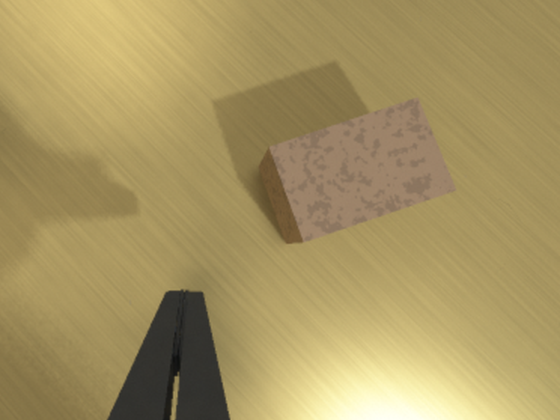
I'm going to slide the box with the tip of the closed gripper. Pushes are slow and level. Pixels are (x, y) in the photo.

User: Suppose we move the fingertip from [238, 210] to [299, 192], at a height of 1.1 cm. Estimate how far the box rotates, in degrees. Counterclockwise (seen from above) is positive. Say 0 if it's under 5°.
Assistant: 0
